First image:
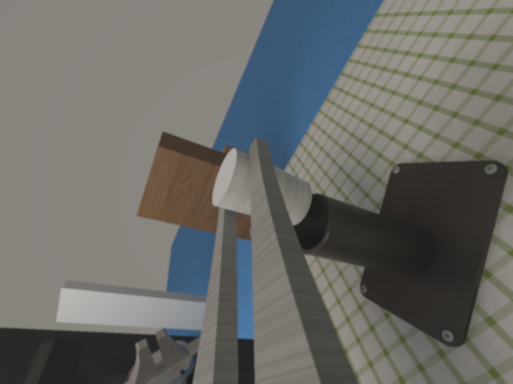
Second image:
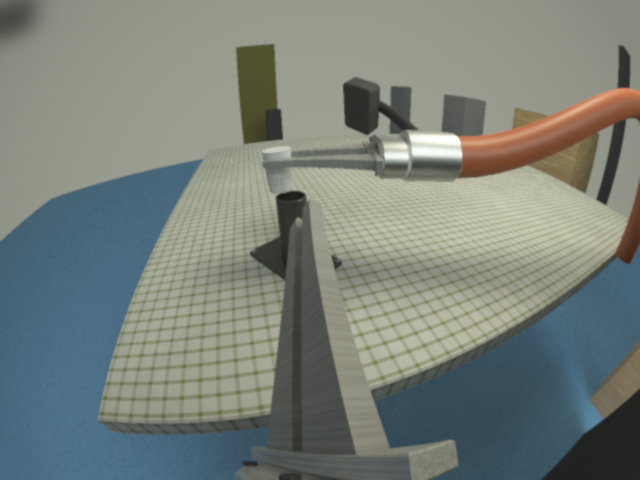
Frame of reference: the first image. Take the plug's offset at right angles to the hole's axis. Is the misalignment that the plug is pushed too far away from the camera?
Yes
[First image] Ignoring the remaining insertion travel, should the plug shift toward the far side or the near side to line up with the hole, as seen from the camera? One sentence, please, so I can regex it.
It should shift toward the near side.
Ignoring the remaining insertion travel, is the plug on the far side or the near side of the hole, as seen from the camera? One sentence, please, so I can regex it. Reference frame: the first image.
It is on the far side.
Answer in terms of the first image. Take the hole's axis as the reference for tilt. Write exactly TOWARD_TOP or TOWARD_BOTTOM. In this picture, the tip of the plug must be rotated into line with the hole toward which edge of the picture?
TOWARD_TOP
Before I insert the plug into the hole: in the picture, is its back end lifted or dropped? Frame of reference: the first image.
Lifted
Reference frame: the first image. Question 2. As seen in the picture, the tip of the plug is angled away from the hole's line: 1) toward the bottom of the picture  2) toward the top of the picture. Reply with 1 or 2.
1
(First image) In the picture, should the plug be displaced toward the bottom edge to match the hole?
Yes
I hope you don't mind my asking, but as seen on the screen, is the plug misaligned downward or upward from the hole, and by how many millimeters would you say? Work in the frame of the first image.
Upward, 8.3 mm
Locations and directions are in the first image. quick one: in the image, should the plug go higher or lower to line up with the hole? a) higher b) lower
b
